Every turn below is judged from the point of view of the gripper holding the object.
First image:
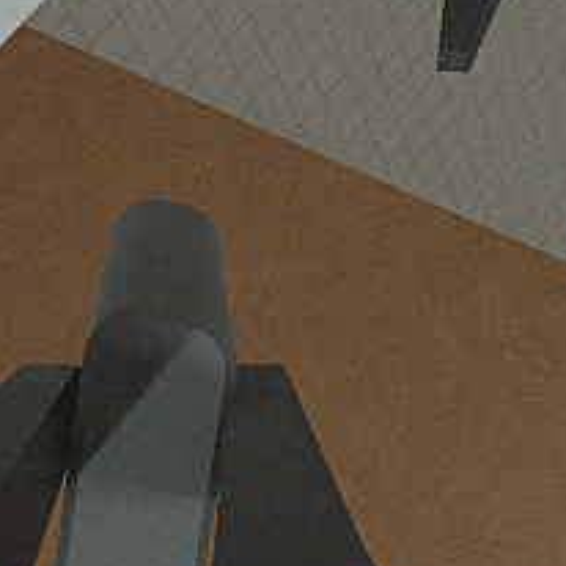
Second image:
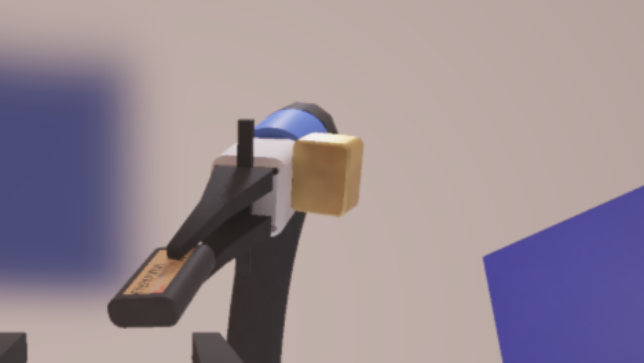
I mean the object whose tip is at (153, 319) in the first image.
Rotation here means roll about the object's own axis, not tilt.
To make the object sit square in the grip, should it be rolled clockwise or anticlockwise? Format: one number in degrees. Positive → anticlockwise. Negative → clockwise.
9
